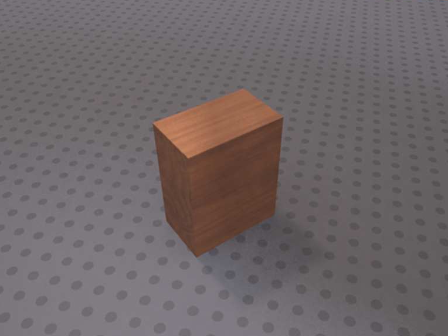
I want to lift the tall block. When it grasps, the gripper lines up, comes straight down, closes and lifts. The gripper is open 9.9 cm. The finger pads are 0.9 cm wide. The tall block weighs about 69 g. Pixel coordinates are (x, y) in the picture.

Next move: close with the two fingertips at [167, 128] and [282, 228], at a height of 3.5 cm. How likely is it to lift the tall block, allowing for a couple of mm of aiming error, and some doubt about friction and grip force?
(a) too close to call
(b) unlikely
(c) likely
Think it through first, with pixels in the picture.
Way in: clear.
The fingers overlap it by 3.3 cm from their tips.
Width at the pads: 3.1 cm
Once gripped, the pads press on it head-on.
Weight: about 69 g
Center of mass: [219, 173], 0.1 cm horizontally from the middle of where it's gripped
The pads can hold that.
Answer: c
